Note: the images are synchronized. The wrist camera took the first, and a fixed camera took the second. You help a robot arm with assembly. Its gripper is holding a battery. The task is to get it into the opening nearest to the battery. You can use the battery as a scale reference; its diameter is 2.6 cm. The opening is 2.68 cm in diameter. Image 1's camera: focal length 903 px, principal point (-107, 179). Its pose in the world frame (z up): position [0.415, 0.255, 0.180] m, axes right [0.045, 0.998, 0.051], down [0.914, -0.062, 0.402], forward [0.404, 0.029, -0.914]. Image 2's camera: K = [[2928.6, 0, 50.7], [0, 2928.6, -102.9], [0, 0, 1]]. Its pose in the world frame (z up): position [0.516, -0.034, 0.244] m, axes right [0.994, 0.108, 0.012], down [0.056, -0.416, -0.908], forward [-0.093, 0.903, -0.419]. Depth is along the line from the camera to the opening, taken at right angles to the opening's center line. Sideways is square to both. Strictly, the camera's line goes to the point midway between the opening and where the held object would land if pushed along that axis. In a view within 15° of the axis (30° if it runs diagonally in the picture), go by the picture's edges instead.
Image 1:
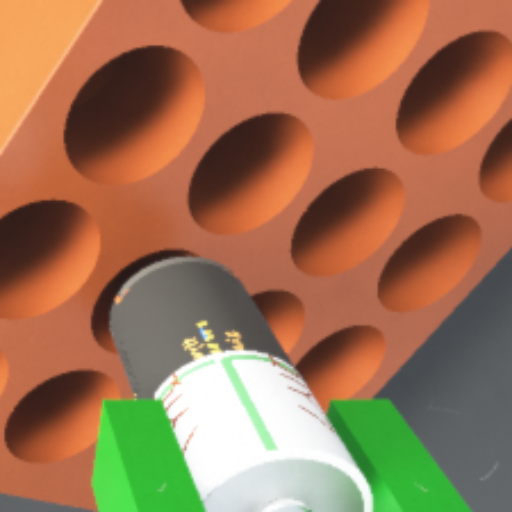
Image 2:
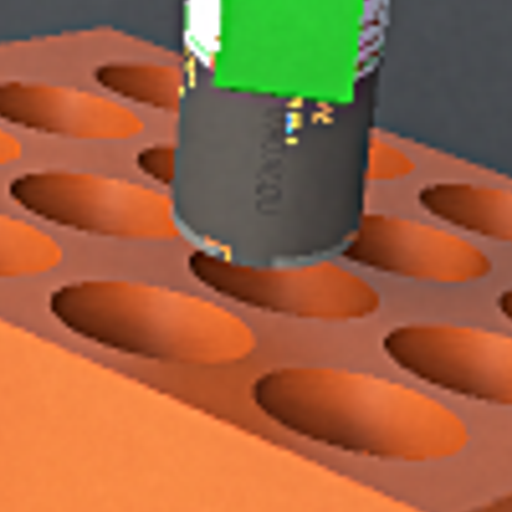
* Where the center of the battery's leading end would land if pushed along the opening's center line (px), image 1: (154, 286)
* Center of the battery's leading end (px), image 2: (265, 216)
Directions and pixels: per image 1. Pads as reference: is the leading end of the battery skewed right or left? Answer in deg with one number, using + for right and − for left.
0
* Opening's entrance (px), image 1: (151, 303)
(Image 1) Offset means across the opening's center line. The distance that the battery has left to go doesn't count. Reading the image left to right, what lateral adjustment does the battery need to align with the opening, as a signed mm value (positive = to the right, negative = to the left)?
-2.6 mm
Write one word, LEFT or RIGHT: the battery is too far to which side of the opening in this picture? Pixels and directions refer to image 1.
RIGHT
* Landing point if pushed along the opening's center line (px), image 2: (252, 274)
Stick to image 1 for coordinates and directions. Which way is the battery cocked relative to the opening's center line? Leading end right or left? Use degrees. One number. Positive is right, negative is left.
10
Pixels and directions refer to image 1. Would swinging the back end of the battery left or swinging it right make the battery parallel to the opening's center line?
Right
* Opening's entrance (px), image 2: (284, 281)
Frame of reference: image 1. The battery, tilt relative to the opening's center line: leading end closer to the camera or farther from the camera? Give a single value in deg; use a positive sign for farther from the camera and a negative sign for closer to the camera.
15
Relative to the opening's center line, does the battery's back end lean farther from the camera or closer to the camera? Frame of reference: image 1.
Closer
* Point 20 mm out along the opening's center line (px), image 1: (209, 372)
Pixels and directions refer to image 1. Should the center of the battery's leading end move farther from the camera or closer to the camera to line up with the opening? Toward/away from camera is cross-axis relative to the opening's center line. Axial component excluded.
Farther
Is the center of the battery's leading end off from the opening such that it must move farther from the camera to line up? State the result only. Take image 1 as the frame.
Yes
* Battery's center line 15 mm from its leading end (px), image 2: (274, 123)
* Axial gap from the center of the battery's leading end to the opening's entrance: 8.6 mm
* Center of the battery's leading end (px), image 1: (178, 314)
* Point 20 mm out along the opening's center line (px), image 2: (313, 143)
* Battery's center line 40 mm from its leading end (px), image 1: (253, 469)
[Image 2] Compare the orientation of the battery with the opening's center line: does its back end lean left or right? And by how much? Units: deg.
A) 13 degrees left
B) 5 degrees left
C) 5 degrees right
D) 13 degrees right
B
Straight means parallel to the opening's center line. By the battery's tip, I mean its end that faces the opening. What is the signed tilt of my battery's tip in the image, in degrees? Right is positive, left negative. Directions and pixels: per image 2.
5°
